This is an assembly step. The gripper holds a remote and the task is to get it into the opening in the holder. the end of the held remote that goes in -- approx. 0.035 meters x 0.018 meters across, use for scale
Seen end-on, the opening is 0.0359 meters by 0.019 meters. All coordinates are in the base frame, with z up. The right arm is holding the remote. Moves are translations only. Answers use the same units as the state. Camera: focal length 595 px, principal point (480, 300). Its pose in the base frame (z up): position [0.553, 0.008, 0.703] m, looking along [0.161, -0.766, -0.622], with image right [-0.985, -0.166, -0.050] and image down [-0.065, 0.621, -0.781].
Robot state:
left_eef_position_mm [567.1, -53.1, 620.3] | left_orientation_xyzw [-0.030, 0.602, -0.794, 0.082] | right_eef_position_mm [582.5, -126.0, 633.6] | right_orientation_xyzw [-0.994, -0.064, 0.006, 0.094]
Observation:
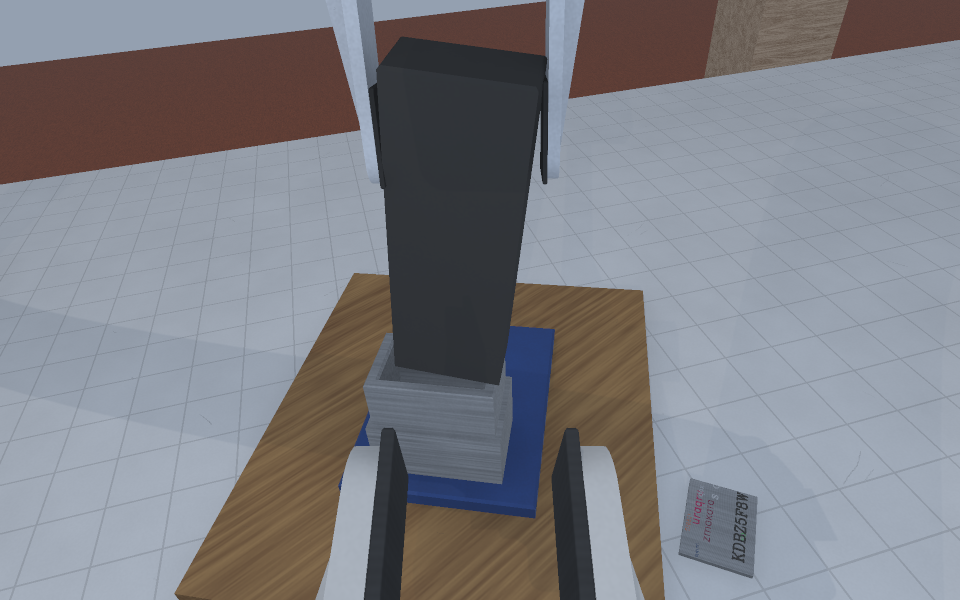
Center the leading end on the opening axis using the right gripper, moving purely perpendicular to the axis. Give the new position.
[589.2, -127.7, 633.6]

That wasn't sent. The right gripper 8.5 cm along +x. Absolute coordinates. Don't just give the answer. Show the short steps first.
Now at [582.5, -126.0, 633.6]
Move by [85.0, 0.0, 0.0]
x: 582.5 + 85.0 = 667.5
y: -126.0 + 0.0 = -126.0
z: 633.6 + 0.0 = 633.6
Answer: [667.5, -126.0, 633.6]
